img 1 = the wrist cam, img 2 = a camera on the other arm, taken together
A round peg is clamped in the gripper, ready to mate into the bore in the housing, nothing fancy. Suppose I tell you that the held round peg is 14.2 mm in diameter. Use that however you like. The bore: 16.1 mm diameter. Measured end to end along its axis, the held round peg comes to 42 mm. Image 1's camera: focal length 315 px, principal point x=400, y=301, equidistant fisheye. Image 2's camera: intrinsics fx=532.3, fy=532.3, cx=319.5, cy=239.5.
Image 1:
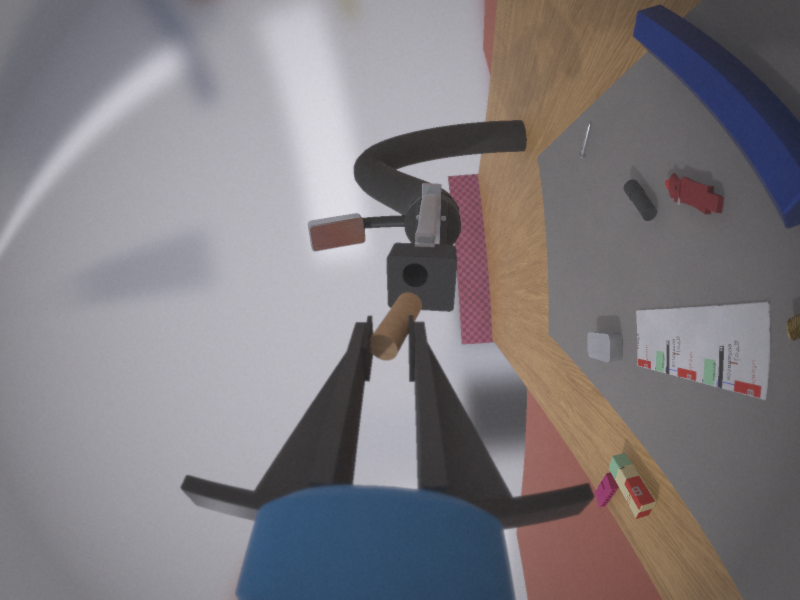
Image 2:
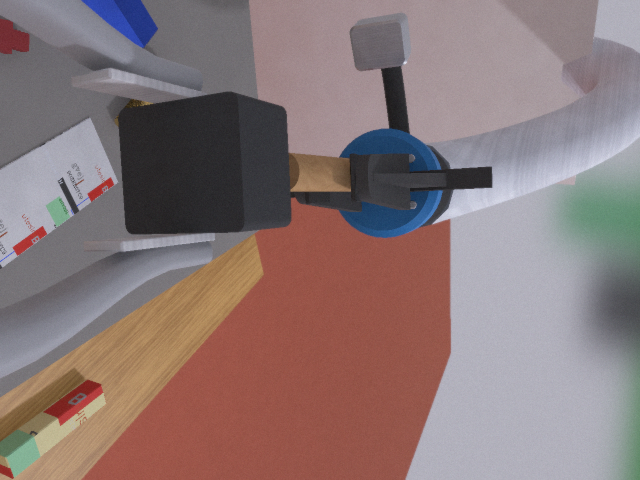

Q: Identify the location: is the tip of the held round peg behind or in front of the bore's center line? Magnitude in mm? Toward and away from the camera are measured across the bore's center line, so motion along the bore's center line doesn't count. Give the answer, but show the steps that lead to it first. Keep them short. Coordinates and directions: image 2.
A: Image 2: leading end at x=284, y=171, bore at x=240, y=151
Image 1: leading end at x=409, y=304, bore at x=415, y=275
Let g be the gap along the axis, d the offset away from image 2's camera, and s the offset downward in image 2
s ≈ 5.5 mm
In image 2 it looks 16.5 mm out along the axis: 0.58 g - 0.82 d + 0.02 s = 16.5
In image 1 it looks 0.9 mm across the axis (right is positive): 0.93 d + 0.36 s = 0.9
Solving: g = 26.6 mm, d = -1.2 mm
=> In front, 1.2 mm
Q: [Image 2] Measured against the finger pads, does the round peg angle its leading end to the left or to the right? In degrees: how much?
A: Left, 18 deg
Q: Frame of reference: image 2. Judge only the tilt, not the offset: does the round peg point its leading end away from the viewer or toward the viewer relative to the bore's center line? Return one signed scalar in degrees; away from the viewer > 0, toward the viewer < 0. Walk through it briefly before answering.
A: Leading end at x=284, y=171
30 mm back along its center line: x=331, y=174
If it were straight, that would be at x=320, y=174
The difference has a component of 11.5 px toward the viewer
At about 2.18 px/mm, that's 11.5 / 2.18 = 5.3 mm
Its tail end leans asin(5.3 / 30) = 10° that way, so its leading end points away from the viewer
=> 10
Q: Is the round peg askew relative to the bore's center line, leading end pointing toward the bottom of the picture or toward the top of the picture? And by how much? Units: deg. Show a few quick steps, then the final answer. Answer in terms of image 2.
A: Leading end at x=284, y=171
30 mm back along its center line: x=331, y=174
If it were straight, that would be at x=320, y=174
The difference has a component of 1.4 px toward the top of the picture
At about 2.44 px/mm, that's 1.4 / 2.44 = 0.6 mm
Its tail end leans asin(0.6 / 30) = 1° that way, so its leading end points toward the bottom of the picture
=> Down, 1 deg
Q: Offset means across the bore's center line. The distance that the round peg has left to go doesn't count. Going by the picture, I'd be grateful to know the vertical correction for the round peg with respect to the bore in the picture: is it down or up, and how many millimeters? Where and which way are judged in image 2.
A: Up, 5.5 mm
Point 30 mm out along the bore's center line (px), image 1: x=409, y=297
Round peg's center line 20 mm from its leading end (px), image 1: x=398, y=322
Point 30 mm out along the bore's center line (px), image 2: x=287, y=157
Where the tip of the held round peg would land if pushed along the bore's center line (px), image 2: x=242, y=168
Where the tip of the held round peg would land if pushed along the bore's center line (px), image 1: x=414, y=283
